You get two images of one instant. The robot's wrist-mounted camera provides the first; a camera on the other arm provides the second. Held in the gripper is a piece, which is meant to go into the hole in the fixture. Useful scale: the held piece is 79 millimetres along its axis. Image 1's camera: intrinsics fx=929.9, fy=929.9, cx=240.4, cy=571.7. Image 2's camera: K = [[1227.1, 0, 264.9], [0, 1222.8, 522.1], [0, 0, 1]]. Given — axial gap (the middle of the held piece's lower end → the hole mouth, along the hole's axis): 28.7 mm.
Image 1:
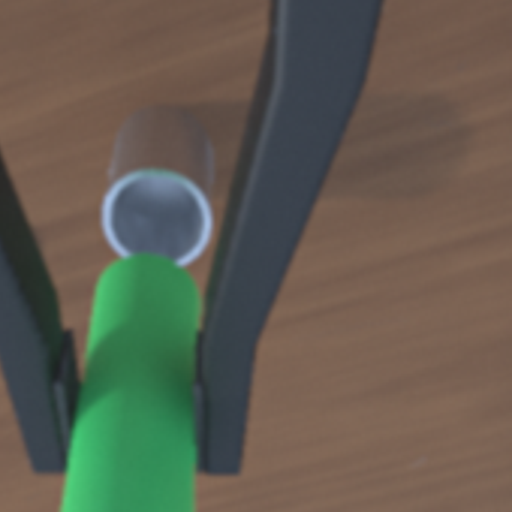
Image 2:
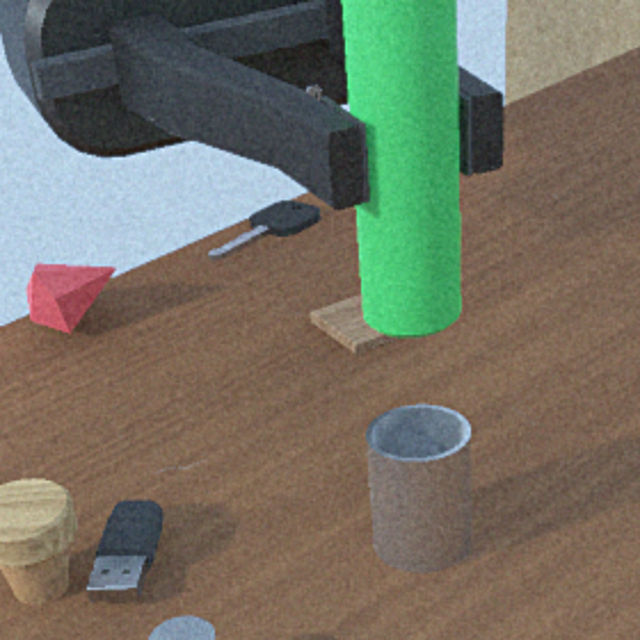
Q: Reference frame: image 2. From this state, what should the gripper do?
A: It's lined up and straight, so guide it straight in.
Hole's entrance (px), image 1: (157, 221)
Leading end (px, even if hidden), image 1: (148, 295)
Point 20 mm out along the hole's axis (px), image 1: (152, 271)
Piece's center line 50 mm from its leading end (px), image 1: (132, 467)
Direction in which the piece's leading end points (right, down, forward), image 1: [-0.01, -0.76, 0.65]
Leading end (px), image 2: (412, 318)
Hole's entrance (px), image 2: (418, 432)
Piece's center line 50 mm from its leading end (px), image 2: (402, 80)
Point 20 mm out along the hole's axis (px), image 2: (414, 354)
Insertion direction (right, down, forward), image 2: [0.11, 0.80, 0.59]
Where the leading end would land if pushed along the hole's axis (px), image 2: (417, 432)
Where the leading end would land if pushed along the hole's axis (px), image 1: (156, 221)
